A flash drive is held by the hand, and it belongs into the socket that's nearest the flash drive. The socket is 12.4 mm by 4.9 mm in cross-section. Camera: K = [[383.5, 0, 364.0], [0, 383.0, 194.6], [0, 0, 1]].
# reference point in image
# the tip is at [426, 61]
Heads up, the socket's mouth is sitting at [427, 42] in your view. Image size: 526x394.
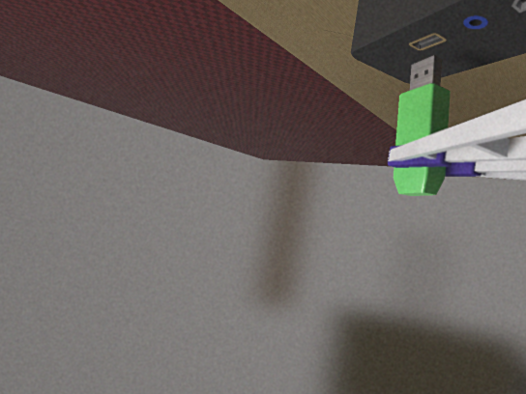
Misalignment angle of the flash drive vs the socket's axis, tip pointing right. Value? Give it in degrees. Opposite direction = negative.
-3
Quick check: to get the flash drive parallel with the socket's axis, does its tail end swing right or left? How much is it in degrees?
Left, 3°
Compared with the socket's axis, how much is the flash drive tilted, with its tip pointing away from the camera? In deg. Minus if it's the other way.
0
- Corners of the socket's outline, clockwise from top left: [411, 44], [435, 34], [443, 39], [419, 49]
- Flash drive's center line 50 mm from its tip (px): [417, 192]
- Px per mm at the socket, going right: 2.6
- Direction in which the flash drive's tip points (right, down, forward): [0.08, -0.99, 0.10]
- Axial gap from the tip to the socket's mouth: 7.8 mm
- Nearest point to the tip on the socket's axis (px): [424, 61]
